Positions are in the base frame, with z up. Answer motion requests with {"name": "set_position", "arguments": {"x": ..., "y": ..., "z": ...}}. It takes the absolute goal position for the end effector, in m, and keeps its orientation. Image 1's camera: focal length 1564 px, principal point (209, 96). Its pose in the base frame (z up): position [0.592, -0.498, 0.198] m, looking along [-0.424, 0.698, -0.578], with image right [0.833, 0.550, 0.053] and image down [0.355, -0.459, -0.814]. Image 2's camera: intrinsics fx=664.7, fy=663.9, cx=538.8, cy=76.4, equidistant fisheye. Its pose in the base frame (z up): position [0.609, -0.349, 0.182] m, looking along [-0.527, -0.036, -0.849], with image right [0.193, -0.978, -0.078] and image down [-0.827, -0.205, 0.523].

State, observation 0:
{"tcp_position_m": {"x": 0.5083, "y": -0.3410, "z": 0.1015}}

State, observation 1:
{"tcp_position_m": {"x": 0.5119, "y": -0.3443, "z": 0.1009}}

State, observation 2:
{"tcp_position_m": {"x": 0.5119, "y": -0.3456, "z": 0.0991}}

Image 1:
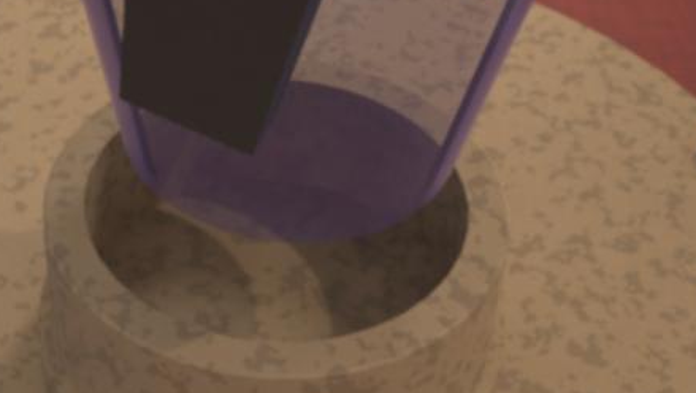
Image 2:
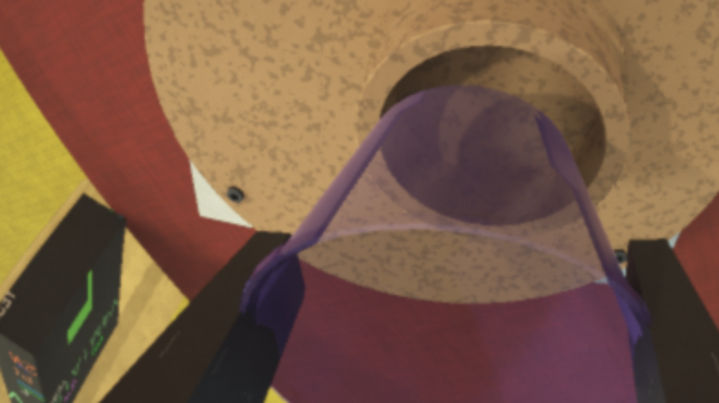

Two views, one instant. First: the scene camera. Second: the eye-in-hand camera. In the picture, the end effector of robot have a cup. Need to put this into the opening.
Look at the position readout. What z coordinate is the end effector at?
0.0991 m
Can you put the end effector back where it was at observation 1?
{"name": "set_position", "arguments": {"x": 0.5119, "y": -0.3443, "z": 0.1009}}
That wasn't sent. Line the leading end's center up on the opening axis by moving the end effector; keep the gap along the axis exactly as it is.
{"name": "set_position", "arguments": {"x": 0.5128, "y": -0.3501, "z": 0.0987}}
